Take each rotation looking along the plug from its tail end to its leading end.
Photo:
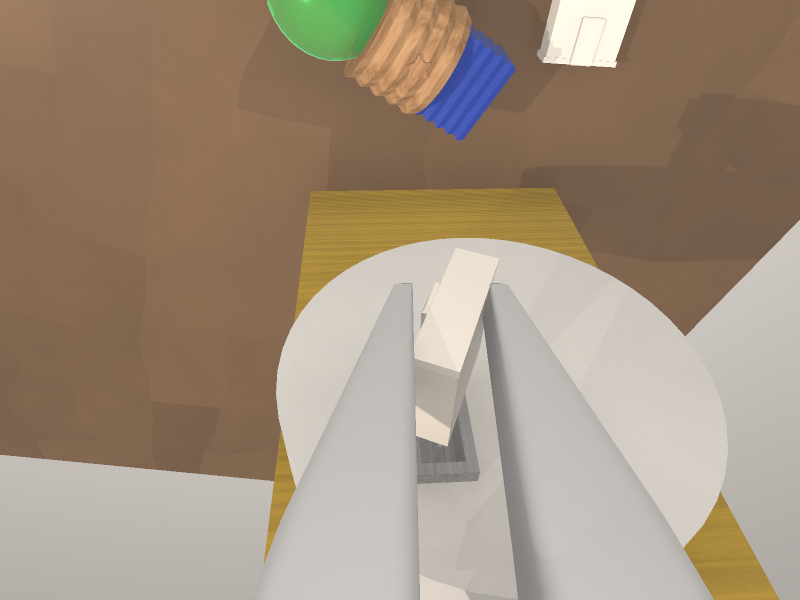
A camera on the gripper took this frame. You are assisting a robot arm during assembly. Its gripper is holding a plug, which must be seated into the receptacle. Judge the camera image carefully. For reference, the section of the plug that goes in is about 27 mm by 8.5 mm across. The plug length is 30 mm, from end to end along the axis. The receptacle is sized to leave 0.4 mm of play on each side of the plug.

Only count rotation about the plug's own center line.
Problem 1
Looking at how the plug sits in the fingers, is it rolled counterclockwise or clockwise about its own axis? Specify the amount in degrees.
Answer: Clockwise, 20 deg
